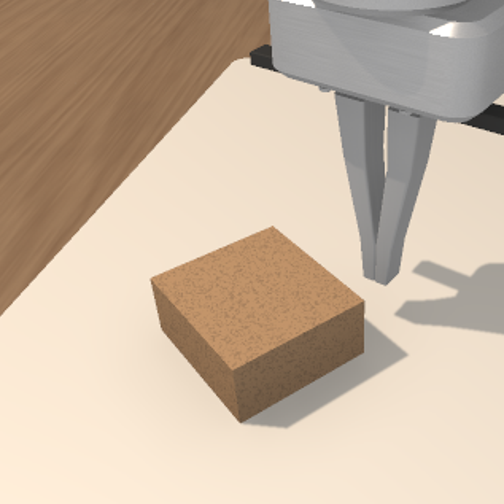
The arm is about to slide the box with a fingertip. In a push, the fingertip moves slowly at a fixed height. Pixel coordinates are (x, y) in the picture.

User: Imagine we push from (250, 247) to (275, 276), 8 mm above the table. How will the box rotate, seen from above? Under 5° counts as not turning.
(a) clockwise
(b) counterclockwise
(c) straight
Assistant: a
